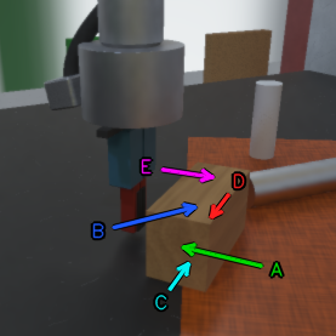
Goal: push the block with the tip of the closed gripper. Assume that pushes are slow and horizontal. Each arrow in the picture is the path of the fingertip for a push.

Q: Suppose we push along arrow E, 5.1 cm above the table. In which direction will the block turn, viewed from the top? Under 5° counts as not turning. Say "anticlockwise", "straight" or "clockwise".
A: clockwise
